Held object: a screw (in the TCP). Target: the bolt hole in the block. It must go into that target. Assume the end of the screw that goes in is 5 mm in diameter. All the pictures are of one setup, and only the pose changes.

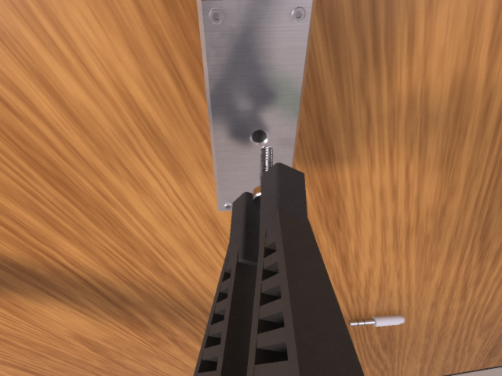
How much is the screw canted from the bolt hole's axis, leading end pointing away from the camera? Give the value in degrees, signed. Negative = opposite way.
-8.9
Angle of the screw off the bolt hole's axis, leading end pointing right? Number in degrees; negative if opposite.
8.9
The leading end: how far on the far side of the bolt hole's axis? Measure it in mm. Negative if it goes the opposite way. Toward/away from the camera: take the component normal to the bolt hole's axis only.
2
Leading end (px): (266,149)

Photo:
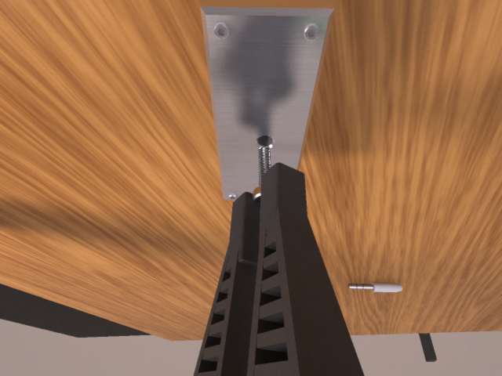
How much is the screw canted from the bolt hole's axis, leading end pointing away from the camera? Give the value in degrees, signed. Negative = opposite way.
1.2
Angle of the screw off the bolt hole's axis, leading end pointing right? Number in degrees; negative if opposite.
-1.7
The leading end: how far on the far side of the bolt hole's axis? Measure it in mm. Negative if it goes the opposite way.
1
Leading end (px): (264,150)

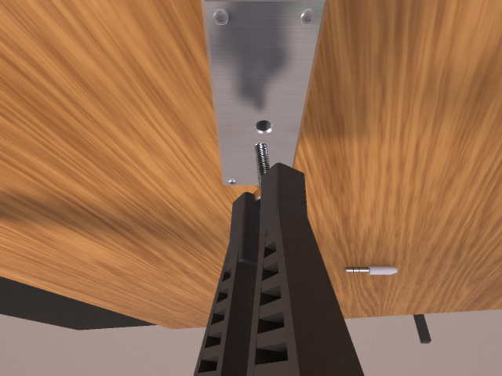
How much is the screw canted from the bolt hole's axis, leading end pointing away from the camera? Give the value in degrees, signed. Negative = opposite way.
-4.8
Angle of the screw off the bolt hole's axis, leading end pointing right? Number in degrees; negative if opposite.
-4.8
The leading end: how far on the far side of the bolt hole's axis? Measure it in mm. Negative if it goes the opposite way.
-1
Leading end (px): (260,146)

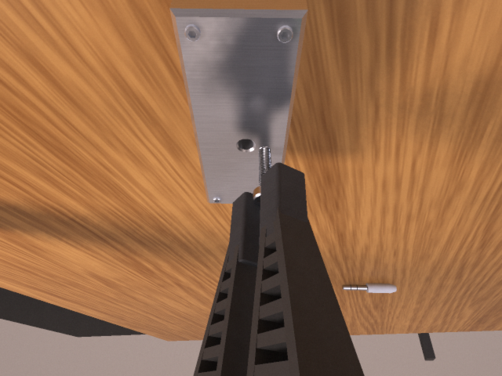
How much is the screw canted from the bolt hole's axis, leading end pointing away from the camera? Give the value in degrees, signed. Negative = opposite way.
1.7
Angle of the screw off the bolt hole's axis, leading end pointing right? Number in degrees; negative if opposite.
-0.9
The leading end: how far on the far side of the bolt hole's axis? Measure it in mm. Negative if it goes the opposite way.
2
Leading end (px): (264,150)

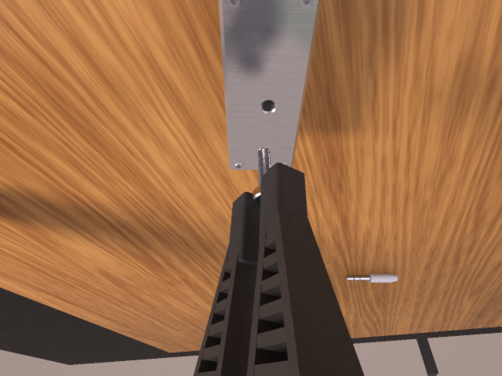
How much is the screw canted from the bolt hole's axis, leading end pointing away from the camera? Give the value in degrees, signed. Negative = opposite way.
0.0
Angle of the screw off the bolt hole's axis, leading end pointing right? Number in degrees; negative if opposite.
0.0
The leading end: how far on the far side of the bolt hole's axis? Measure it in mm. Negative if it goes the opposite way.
-1
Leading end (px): (263,151)

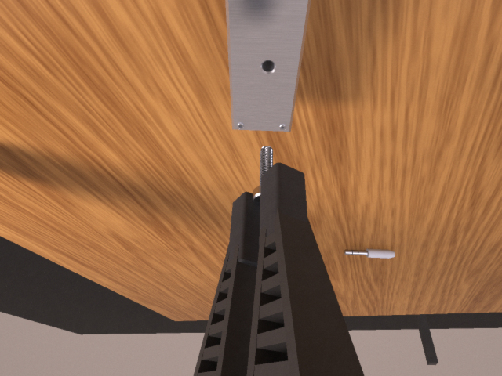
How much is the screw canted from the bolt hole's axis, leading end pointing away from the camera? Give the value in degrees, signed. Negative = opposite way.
0.0
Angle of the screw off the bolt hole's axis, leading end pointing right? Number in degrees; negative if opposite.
0.0
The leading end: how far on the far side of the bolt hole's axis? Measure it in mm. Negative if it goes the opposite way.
0
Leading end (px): (266,149)

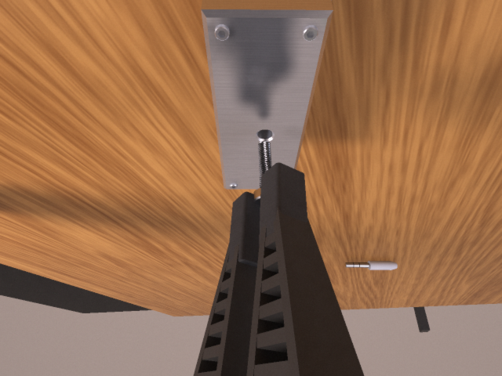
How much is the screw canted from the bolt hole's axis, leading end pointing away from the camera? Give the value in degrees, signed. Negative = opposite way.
-5.3
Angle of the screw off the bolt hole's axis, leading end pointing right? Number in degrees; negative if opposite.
-1.8
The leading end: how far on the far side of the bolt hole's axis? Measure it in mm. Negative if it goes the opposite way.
-4
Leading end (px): (264,144)
